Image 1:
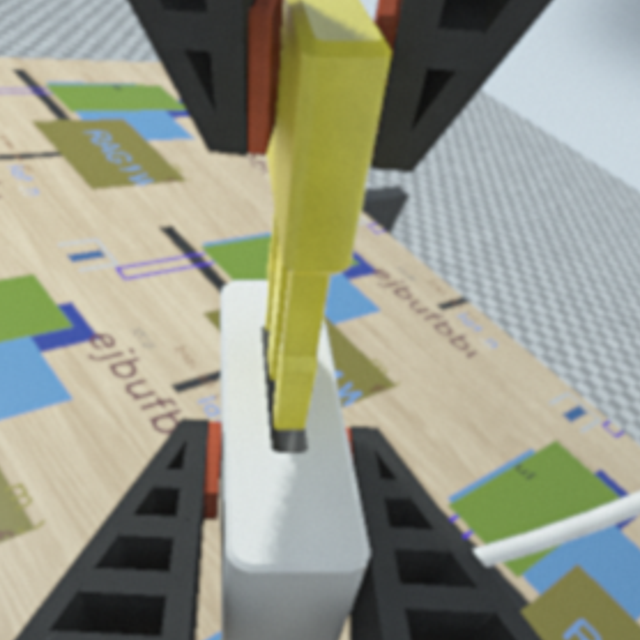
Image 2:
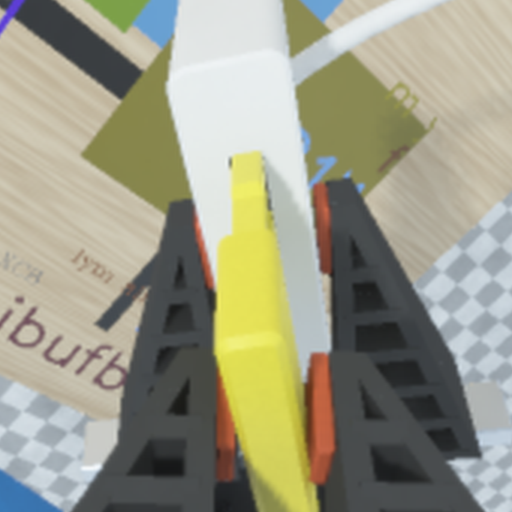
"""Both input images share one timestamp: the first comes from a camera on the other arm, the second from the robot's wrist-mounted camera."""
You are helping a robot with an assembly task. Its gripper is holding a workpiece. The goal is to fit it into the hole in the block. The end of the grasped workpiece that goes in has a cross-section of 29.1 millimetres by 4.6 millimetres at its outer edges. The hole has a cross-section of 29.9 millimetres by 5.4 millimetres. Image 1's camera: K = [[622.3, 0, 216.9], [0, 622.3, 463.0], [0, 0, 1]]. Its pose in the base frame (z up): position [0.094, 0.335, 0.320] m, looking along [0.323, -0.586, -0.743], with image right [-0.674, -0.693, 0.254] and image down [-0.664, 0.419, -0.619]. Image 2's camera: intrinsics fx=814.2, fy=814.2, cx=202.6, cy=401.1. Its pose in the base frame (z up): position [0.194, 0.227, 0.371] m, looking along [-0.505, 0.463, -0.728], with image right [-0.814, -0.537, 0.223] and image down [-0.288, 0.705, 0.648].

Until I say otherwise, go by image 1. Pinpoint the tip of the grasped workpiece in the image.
[283, 370]
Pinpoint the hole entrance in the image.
[282, 382]
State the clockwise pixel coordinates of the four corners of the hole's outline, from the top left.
[260, 324], [291, 325], [308, 453], [271, 453]
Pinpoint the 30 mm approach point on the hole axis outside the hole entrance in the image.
[303, 195]
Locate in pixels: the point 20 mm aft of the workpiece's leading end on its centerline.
[296, 256]
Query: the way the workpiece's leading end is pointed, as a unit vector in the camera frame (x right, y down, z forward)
[-0.01, 0.66, 0.75]
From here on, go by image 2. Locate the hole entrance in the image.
[260, 237]
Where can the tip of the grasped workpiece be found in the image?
[260, 226]
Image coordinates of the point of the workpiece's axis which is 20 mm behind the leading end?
[264, 300]
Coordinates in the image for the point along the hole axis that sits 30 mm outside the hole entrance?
[266, 355]
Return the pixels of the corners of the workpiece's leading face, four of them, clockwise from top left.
[230, 155], [260, 149], [286, 289], [259, 293]
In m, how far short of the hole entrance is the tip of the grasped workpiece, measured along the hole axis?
0.0006 m
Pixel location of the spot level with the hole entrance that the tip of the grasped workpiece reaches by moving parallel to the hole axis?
[260, 224]
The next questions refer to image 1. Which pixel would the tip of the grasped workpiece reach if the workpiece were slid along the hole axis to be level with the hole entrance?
[283, 372]
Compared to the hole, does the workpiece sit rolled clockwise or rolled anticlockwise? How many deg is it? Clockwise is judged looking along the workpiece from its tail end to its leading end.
0 degrees
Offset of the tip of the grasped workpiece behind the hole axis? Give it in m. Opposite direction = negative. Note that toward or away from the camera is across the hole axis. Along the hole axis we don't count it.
0.0024
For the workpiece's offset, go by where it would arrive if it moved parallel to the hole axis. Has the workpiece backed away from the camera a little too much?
Yes
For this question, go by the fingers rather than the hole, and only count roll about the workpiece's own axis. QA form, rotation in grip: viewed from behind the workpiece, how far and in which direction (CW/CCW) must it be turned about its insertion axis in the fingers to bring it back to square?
13° CW
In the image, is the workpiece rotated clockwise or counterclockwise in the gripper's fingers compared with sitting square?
counterclockwise
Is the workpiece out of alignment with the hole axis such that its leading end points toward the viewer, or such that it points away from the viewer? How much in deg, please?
0 degrees
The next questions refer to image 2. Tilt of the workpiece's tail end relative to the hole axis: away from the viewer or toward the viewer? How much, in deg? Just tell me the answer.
0 degrees
